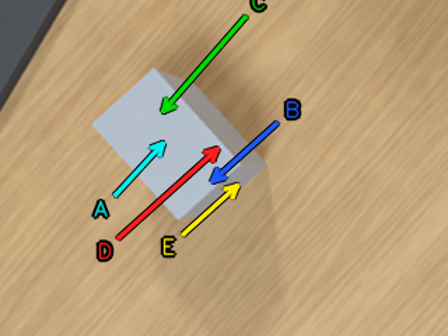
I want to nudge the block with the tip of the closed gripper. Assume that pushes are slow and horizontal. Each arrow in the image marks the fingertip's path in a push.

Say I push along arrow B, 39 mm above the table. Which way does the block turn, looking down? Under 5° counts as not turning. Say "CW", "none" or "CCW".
CW
